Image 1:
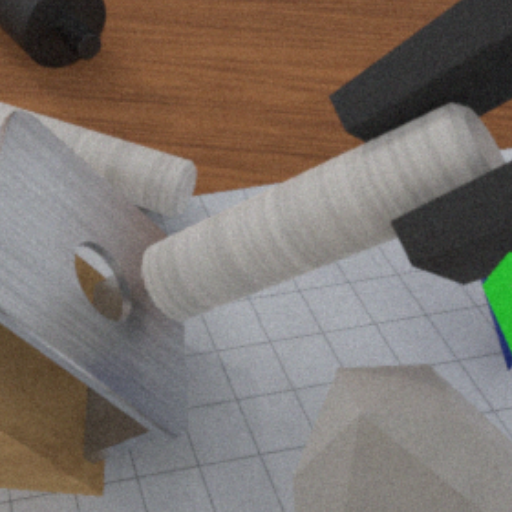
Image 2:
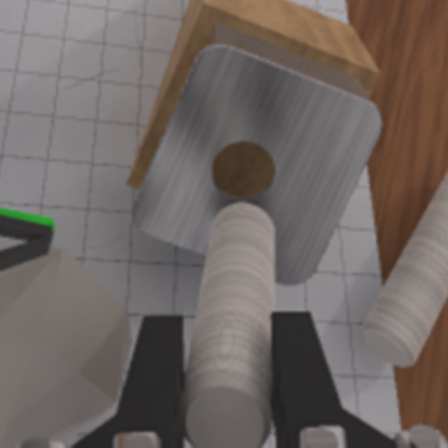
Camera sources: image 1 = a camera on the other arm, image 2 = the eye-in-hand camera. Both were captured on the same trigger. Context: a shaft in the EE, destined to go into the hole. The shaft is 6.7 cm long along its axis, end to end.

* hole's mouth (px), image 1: (103, 280)
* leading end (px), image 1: (163, 284)
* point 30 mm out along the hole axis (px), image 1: (227, 214)
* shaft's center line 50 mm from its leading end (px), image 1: (386, 188)
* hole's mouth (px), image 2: (243, 171)
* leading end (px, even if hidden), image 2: (243, 230)
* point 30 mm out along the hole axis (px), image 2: (248, 237)
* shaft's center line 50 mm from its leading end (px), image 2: (231, 357)
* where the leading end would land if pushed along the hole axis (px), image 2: (242, 220)
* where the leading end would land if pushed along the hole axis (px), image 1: (144, 294)
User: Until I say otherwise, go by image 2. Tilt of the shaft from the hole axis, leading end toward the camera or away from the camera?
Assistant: away
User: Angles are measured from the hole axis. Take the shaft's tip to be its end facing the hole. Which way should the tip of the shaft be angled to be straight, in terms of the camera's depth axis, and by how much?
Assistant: Toward the camera, 5°
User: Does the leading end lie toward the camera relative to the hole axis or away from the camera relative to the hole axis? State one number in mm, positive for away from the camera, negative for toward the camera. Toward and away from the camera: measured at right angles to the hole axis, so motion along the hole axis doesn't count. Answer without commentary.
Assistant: 14.1
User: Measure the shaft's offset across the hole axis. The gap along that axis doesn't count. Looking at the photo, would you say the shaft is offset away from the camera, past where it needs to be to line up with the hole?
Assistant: Yes
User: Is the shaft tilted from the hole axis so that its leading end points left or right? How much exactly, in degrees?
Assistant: right, 5 degrees
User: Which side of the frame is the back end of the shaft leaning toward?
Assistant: Left
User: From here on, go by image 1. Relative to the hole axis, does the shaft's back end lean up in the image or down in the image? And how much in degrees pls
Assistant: down, 3 degrees
